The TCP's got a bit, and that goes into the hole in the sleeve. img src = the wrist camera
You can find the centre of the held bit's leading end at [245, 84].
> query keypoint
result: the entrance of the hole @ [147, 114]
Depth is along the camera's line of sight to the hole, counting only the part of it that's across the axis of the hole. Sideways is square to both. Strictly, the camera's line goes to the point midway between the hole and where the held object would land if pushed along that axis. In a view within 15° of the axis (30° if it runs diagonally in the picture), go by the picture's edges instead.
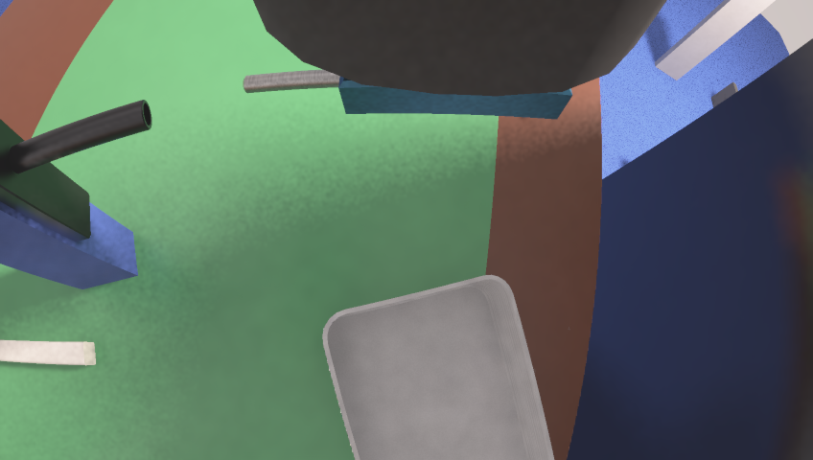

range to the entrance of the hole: 14.4 cm
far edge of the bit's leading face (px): [248, 84]
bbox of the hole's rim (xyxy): [143, 103, 151, 125]
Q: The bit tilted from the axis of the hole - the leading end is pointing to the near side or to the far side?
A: far side
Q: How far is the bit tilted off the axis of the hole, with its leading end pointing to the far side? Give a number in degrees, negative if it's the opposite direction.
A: 21.0
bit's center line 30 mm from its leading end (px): [328, 78]
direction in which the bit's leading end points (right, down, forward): [-1.00, -0.01, 0.00]
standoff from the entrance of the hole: 35.6 mm
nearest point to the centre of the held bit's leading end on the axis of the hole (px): [245, 90]
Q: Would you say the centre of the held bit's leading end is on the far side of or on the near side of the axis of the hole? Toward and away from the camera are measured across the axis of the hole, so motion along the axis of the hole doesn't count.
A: far side
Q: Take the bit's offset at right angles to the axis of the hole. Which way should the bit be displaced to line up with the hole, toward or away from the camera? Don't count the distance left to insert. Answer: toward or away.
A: toward
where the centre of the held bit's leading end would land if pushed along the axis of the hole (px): [150, 107]
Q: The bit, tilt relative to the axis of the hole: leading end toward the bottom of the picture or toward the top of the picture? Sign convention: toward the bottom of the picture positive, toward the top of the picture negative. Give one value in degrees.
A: -5.6
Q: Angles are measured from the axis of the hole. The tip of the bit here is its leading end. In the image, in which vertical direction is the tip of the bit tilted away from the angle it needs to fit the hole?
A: Up
